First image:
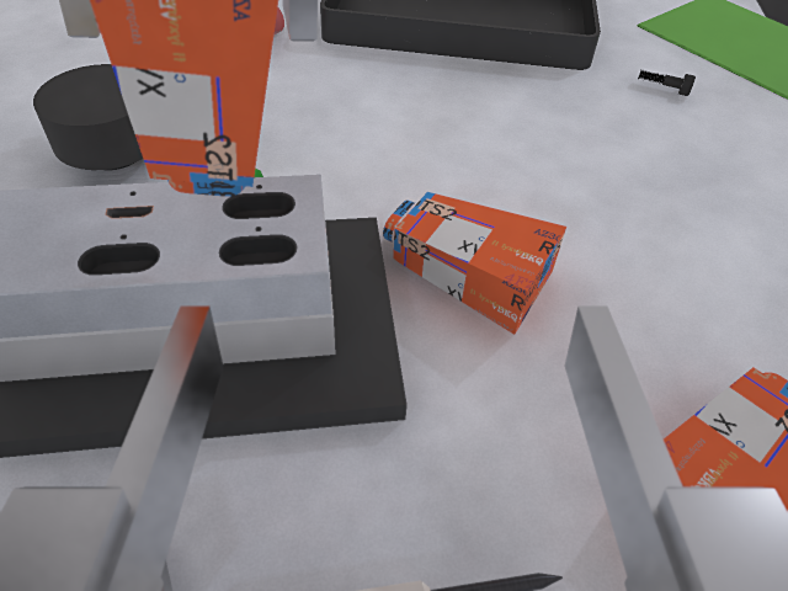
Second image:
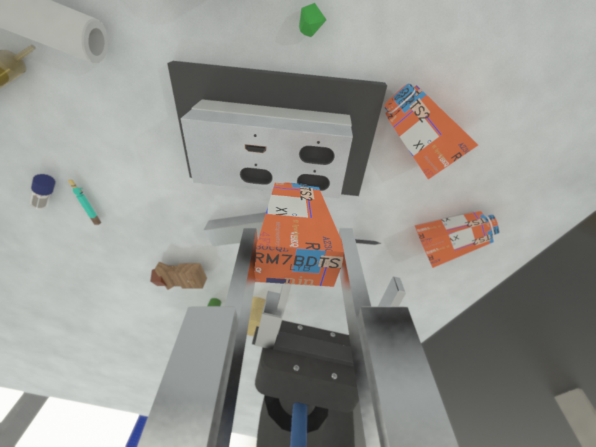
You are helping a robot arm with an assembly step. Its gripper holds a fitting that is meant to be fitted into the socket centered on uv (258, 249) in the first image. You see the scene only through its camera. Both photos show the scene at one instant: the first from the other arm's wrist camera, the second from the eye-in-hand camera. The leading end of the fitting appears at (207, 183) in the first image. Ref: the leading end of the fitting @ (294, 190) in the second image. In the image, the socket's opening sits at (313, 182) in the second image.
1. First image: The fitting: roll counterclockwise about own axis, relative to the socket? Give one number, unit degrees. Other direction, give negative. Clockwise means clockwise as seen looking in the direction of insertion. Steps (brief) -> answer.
Across its tip, its midline runs from (170, 180) to (244, 186)
Matched to the socket, that would run from (170, 181) to (244, 184)
So it's rolled about 4° clockwise
=> -4

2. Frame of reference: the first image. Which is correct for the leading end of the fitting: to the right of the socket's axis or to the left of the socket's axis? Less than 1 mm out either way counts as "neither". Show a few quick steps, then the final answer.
Tip at (207, 183), socket at (258, 249)
Gap along the axis ≈ 22.1 mm
Pushed straight in, it lands at (220, 238)
Its miss has a component of 34.9 px left
Scale that way ≈ 3.28 px/mm
Offset = 34.9 / 3.28 = 10.6 mm
=> Left

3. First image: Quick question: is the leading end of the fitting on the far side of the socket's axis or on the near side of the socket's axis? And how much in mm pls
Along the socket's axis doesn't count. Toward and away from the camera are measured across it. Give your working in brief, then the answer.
The first image: tip at (207, 183), socket at (258, 249)
The second image: tip at (294, 190), socket at (313, 182)
Let g be the gap along the axis, d the offset away from the first image's camera, and s the offset to the right in the first image
s ≈ -10.6 mm
In the first image it looks 21.1 mm out along the axis: 0.72 g + 0.69 d + 0.02 s = 21.1
In the second image it looks 5.7 mm out along the axis: 0.51 g - 0.85 d - 0.1 s = 5.7
Solving: g = 22.1 mm, d = 7.8 mm
=> Far side, 7.8 mm

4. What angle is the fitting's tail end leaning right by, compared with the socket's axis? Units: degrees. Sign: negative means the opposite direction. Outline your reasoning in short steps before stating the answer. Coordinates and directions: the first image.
Tip at (207, 183)
50 mm back along its center line: (194, 13)
If it were straight, that would be at (168, 11)
The difference has a component of 25.6 px right
At about 4.48 px/mm, that's 25.6 / 4.48 = 5.7 mm
Its tail end leans asin(5.7 / 50) = 7° that way, so its tip points left
=> 7

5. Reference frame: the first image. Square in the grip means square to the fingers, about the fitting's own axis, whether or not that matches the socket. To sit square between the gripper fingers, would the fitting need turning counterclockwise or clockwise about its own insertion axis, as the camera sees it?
Counterclockwise

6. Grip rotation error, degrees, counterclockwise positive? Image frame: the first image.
-8°
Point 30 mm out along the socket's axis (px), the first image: (244, 171)
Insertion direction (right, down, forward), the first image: [-0.04, 0.66, 0.75]
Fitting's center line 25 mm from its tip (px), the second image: (295, 214)
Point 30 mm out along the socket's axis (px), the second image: (311, 206)
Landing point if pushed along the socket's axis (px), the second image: (297, 173)

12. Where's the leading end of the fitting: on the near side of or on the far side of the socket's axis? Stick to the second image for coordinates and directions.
Near side

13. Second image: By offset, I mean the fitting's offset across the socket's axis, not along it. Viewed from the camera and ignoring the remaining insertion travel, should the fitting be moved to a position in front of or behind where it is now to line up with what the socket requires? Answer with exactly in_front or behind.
behind

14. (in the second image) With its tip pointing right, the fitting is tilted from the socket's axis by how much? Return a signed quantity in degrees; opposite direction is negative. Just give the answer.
-7

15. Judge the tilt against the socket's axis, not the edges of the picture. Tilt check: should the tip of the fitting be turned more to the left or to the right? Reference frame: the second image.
right
